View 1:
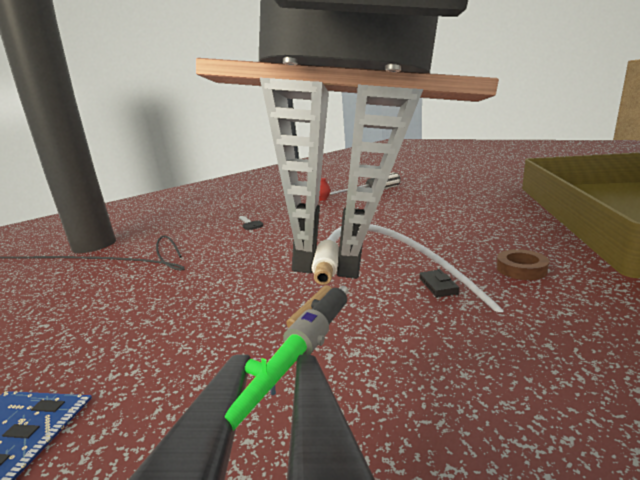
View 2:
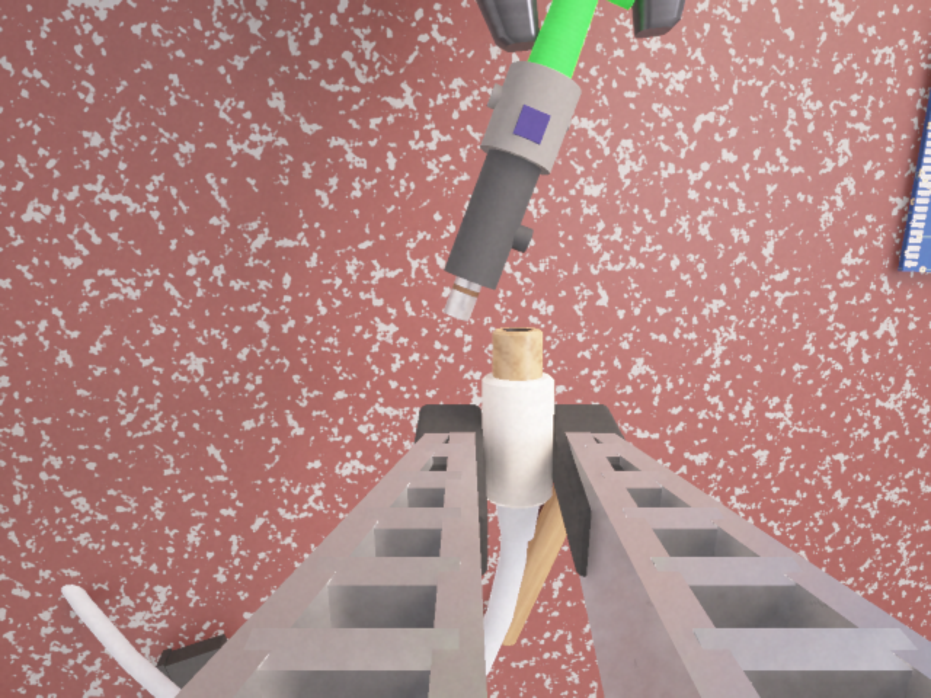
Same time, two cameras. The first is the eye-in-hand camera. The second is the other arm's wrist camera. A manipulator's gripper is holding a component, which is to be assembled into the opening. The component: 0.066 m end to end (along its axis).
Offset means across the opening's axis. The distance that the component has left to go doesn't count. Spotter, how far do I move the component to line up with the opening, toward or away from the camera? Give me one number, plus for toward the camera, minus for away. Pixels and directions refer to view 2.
+3.1 mm

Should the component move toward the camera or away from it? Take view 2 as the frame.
toward

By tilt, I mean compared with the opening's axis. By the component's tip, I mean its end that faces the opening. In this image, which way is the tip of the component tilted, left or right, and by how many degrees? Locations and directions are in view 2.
Left, 21 degrees

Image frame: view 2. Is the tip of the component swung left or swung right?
It's swung left.

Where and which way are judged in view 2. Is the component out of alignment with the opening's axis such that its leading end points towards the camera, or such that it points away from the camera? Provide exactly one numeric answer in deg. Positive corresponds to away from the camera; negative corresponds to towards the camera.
-1
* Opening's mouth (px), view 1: [322, 277]
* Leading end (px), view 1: [343, 289]
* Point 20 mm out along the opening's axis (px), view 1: [316, 309]
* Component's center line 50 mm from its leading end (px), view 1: [267, 377]
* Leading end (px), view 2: [455, 316]
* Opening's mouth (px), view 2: [517, 329]
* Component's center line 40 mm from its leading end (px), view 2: [561, 37]
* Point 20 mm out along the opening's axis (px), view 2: [517, 180]
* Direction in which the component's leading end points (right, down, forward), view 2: [-0.36, 0.92, 0.14]
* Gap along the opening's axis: 1.6 mm
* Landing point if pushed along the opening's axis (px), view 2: [456, 327]
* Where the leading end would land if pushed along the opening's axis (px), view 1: [344, 287]

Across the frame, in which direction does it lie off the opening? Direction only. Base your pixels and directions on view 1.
right

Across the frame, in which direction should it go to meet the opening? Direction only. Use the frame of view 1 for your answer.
left
